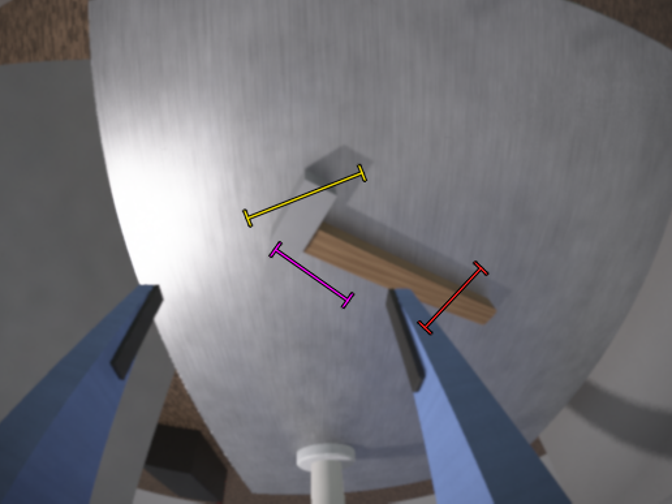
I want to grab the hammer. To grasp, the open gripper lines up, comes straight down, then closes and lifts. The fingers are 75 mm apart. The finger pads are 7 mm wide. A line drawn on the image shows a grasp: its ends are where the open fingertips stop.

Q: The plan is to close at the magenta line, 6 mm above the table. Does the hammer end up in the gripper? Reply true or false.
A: false
